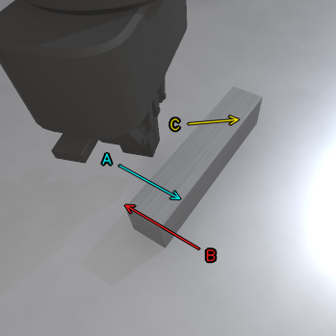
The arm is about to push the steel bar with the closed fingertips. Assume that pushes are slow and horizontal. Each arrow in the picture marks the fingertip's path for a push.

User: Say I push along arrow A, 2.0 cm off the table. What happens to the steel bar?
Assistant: It slides, and turns counterclockwise by about 25° (seen from above).

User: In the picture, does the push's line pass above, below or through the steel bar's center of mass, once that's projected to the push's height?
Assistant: Below it

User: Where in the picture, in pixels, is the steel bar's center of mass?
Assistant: [203, 157]

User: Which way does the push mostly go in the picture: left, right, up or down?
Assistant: right

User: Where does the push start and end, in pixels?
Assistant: From [119, 165] to [179, 198]
